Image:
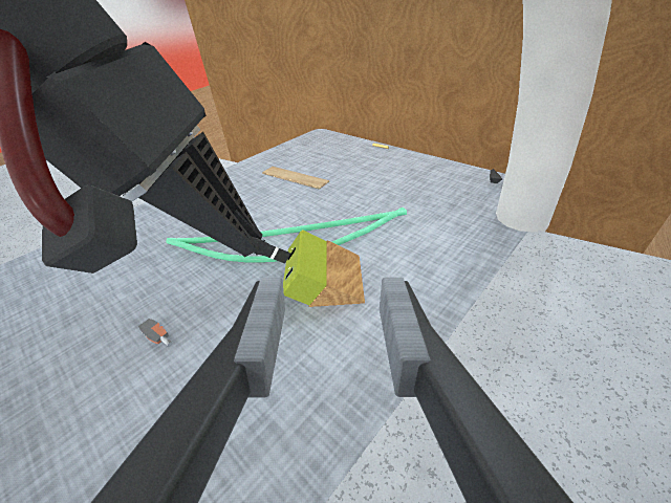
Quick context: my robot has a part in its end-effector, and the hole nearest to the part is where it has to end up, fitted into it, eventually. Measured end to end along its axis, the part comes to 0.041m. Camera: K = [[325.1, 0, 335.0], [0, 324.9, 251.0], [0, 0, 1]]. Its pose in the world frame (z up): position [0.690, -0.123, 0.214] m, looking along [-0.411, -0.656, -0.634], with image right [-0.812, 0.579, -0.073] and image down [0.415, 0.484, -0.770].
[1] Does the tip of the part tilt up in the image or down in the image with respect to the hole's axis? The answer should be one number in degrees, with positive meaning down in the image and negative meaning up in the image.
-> -2
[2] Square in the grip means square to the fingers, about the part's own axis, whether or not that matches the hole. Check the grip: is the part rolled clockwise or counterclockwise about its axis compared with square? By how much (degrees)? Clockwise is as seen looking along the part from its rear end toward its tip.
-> Hard to tell from this view: somewhere between 13° clockwise and 21° counterclockwise. I'd look again from closer, or from another side.
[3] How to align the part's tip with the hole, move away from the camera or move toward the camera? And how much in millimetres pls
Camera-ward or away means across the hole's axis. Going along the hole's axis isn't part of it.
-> Hard to tell from this view: somewhere between 9.0 mm toward and 7.0 mm away. I'd look again from closer, or from another side.
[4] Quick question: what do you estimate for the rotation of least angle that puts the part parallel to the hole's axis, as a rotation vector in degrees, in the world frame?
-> [-2, -2, 0]
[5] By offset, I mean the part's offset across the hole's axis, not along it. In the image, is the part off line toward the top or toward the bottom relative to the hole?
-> Toward the bottom
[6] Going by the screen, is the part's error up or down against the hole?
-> The error is down on the screen.
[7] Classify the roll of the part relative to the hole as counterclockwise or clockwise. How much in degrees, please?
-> Hard to tell from this view: probably between 21° clockwise and 14° counterclockwise. A closer look or another angle would help.
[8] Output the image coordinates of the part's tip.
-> (287, 258)
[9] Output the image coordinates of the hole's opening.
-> (291, 253)
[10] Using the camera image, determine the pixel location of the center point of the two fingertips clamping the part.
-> (253, 245)
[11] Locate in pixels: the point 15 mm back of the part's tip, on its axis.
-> (272, 252)
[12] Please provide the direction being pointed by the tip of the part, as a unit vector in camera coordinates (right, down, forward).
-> [0.87, 0.37, 0.32]
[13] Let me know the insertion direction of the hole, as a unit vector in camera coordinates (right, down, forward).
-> [0.85, 0.40, 0.35]
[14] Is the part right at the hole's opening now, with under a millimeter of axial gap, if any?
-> yes
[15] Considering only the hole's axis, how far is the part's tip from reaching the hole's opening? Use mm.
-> 0.9 mm
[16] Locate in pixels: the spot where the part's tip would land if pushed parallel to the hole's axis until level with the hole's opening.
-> (288, 258)
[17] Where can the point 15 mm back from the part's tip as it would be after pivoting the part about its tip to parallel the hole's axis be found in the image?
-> (272, 251)
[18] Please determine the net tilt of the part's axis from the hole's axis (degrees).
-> 3°
